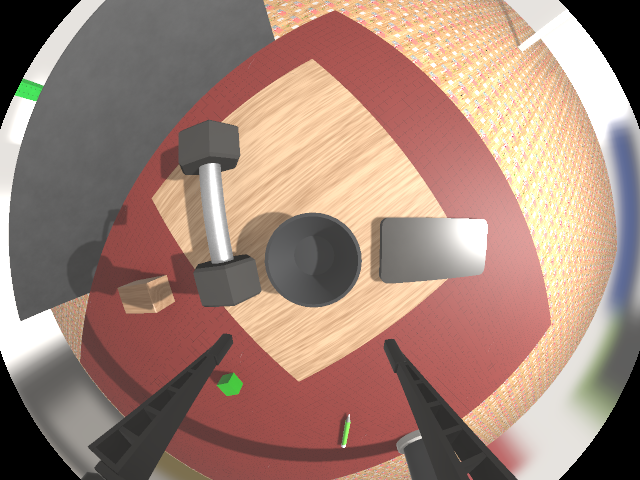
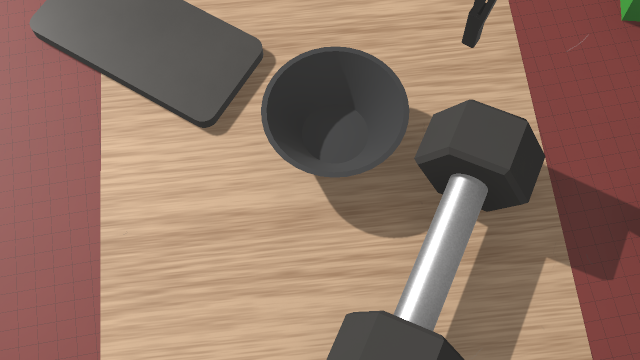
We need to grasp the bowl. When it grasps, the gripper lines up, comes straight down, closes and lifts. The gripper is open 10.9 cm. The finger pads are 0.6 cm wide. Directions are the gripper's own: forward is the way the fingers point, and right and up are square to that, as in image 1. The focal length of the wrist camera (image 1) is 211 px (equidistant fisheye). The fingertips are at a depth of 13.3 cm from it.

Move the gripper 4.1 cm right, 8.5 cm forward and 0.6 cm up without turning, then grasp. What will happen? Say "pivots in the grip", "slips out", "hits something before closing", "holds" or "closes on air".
hits something before closing

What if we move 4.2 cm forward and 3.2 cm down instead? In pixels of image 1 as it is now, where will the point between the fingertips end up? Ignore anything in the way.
(310, 347)

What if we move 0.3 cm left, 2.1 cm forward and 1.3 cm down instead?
(304, 343)
